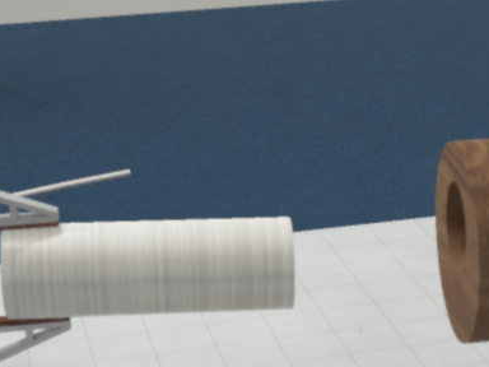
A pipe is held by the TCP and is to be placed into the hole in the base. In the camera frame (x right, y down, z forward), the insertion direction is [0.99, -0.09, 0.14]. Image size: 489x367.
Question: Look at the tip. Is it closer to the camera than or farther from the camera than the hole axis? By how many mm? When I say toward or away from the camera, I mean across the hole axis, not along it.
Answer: Unclear from this view: somewhere between 11.0 mm closer and 0.0 mm. A closer look or another angle would help.
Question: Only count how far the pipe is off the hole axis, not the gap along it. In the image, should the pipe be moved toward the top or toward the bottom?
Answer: Top
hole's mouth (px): (455, 226)
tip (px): (290, 263)
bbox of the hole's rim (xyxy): [446, 181, 466, 272]
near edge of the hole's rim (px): (465, 225)
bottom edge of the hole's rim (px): (459, 272)
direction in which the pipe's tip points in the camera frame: [0.99, -0.04, 0.14]
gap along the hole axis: 68.4 mm
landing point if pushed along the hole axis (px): (458, 250)
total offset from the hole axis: 9.8 mm
